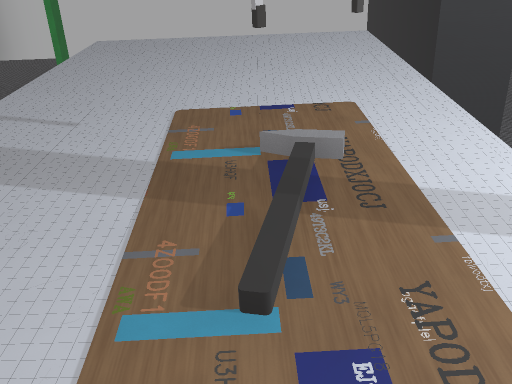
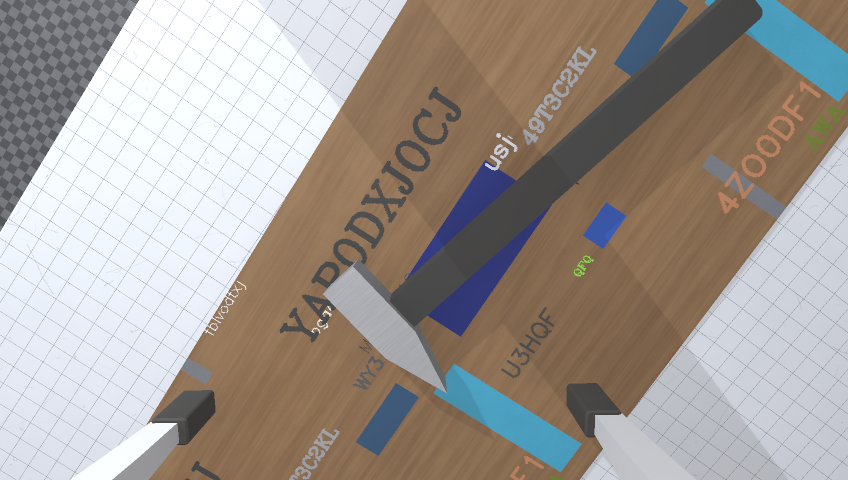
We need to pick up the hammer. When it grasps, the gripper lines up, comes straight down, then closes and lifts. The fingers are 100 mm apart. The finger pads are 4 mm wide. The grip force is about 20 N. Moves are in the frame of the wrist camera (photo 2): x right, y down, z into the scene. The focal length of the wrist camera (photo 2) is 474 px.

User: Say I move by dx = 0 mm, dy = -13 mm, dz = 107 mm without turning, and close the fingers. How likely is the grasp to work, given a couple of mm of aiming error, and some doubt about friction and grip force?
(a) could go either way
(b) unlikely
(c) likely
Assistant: a

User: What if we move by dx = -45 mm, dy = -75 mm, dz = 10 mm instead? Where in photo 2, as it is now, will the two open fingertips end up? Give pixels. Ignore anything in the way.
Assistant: (83, 145) and (408, 139)

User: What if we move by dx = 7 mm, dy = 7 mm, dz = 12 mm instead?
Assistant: (257, 410) and (577, 404)
